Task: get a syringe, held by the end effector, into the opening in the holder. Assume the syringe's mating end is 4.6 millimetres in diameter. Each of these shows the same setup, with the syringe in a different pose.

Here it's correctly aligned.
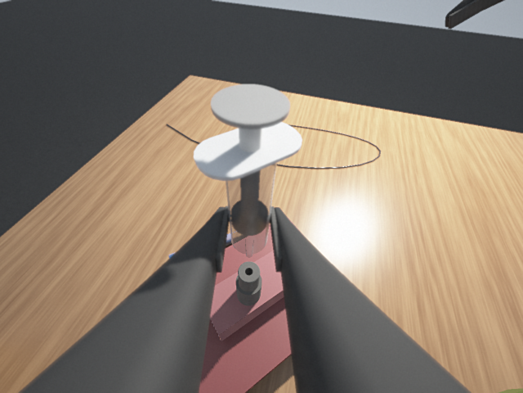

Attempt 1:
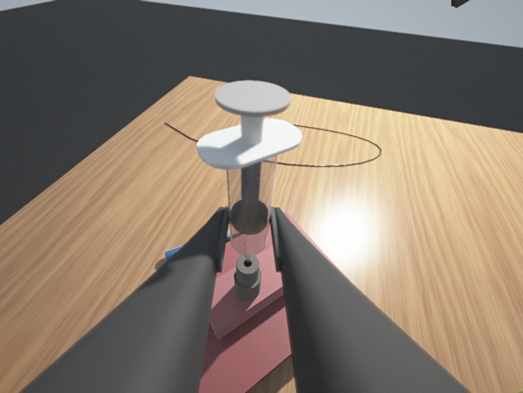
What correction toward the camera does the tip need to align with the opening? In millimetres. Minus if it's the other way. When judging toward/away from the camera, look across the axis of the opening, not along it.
-3.5
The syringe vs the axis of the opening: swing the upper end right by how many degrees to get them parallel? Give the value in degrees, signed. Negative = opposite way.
0

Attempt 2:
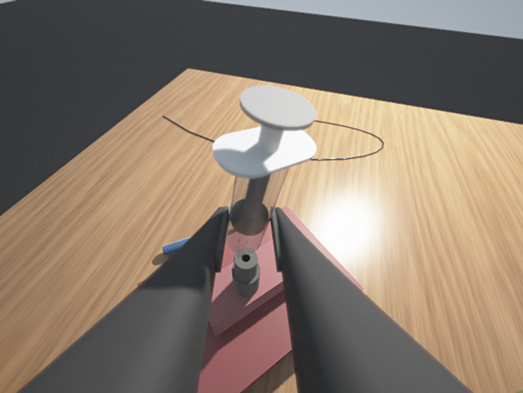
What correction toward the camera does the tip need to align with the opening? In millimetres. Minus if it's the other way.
-0.6
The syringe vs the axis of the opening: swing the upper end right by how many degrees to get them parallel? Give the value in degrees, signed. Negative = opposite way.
-9

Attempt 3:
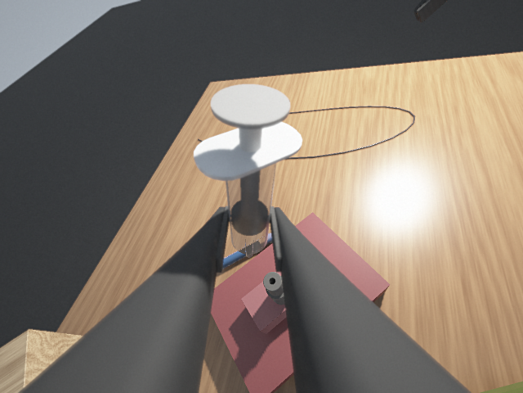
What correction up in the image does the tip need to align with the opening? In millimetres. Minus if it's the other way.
0.4
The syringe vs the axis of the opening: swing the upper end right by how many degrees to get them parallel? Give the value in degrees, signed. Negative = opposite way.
-17

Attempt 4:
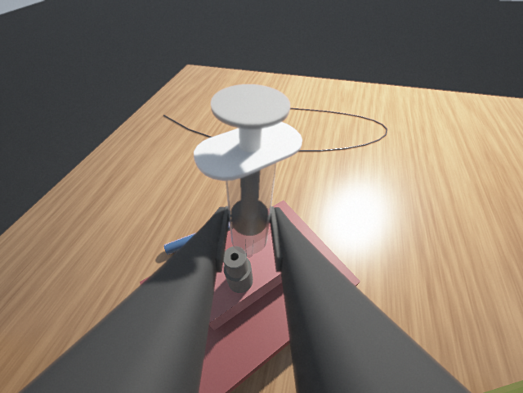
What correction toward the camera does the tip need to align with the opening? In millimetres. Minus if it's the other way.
-4.8
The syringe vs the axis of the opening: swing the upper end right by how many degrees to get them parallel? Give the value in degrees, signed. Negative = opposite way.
-4

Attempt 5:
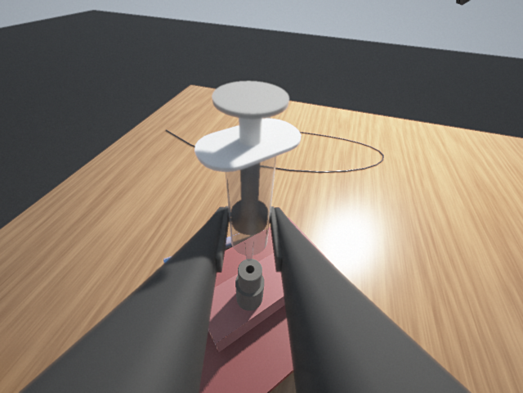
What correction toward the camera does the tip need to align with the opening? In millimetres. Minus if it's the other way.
2.8
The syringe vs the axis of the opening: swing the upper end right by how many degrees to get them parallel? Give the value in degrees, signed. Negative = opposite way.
0

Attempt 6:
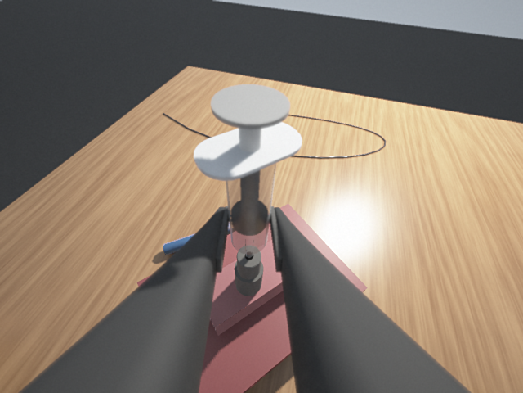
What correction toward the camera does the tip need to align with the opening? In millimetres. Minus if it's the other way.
0.0
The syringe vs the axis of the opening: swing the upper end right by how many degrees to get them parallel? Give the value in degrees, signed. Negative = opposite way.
0

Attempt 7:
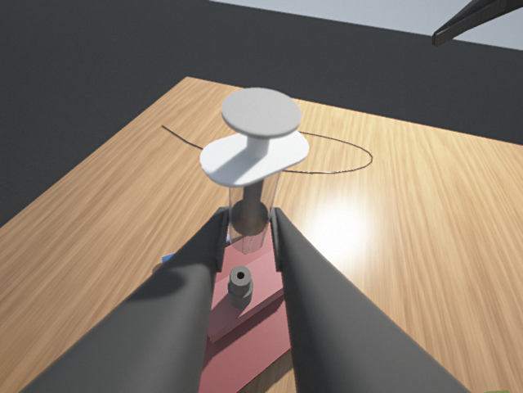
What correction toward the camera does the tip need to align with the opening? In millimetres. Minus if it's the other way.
2.2
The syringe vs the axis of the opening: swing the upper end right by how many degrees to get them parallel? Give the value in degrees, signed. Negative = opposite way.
-2
